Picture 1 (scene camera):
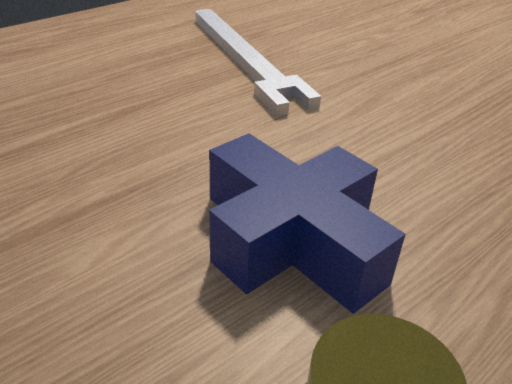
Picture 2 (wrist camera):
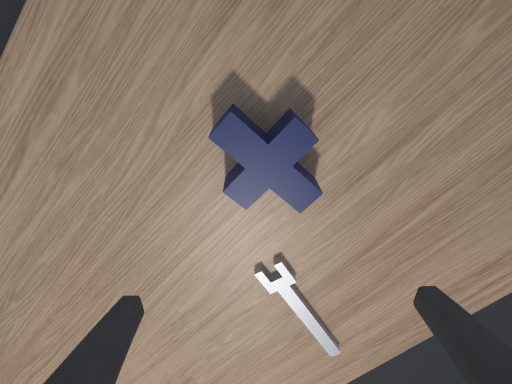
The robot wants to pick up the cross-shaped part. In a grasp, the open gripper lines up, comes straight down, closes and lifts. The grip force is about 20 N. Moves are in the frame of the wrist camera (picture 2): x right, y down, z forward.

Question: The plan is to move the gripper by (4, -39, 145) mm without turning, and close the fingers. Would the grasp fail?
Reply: Yes

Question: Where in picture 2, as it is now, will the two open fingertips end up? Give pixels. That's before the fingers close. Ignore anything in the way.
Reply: (212, 197) and (329, 194)

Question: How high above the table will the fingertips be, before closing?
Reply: 17 mm

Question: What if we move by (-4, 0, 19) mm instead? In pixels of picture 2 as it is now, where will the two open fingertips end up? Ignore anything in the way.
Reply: (149, 287) and (382, 279)

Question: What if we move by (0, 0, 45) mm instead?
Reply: (175, 271) and (369, 265)

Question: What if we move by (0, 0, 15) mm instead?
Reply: (156, 290) and (395, 282)

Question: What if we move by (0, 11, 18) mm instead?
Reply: (157, 311) and (391, 304)

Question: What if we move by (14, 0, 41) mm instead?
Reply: (198, 273) and (397, 267)

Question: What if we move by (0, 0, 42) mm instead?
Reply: (173, 272) and (371, 266)
